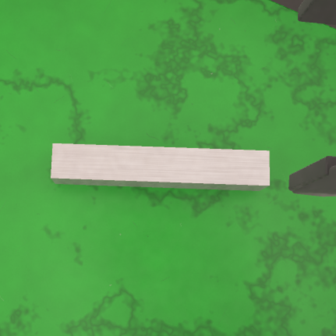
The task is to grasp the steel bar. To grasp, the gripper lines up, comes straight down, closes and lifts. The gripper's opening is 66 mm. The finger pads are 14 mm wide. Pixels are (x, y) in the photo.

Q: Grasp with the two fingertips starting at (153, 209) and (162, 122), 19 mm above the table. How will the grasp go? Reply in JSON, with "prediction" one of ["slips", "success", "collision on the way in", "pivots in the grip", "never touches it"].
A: {"prediction": "success"}
